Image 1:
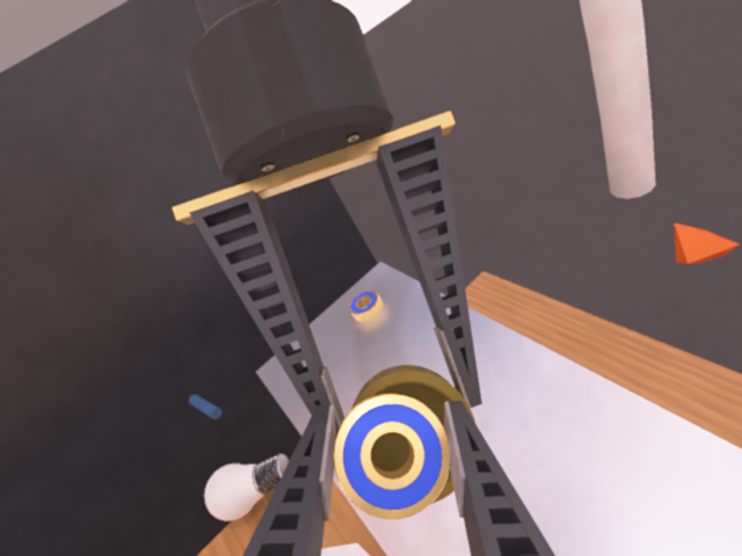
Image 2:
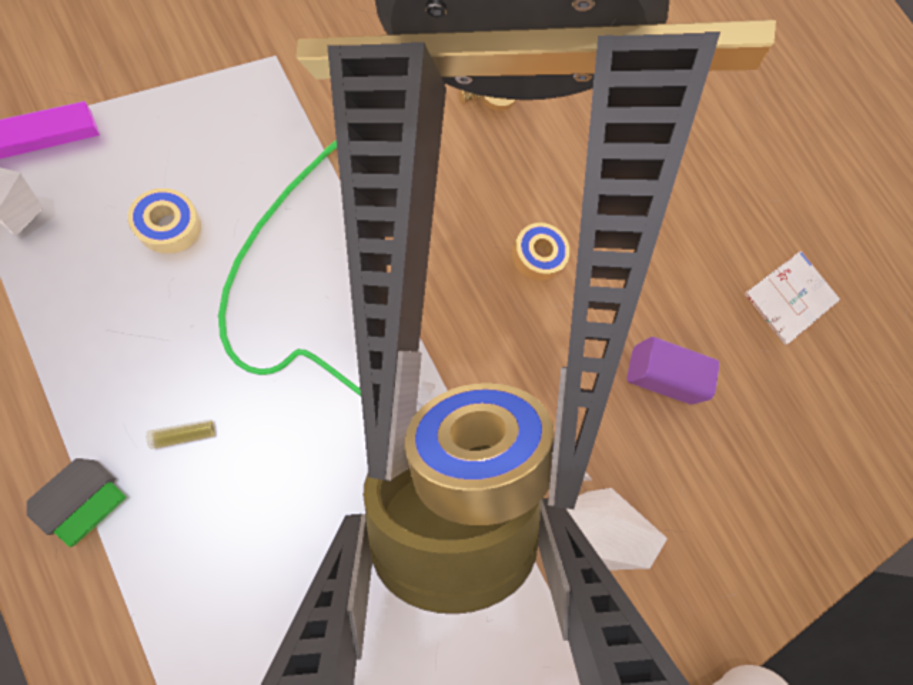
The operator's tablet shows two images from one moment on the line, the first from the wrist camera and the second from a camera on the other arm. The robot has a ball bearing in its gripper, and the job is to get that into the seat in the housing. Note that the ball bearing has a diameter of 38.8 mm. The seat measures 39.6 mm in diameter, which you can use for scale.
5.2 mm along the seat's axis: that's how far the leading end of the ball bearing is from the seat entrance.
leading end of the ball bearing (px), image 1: (389, 449)
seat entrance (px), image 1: (411, 437)
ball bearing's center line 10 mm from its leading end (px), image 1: (391, 453)
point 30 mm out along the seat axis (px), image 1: (417, 463)
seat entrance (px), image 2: (451, 481)
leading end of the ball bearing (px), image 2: (483, 465)
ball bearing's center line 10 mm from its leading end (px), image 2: (479, 438)
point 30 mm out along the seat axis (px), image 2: (448, 389)
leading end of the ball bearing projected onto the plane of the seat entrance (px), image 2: (483, 479)
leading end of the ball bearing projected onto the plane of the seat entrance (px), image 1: (389, 445)
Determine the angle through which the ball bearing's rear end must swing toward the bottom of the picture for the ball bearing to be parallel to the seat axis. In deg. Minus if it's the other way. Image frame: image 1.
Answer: 8
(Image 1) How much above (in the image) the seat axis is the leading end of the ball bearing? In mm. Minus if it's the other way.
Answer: -2.9
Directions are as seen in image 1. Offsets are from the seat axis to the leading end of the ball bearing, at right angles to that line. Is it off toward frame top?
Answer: No
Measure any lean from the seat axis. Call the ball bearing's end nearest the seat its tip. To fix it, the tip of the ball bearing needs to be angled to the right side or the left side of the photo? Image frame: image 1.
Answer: It needs to be angled to the right side.
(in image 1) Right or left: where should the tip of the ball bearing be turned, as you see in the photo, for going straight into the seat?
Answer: right
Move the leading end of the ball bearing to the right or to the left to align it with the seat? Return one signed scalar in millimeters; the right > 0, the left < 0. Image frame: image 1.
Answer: 8.2
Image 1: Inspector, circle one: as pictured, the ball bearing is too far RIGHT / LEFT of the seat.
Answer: Left
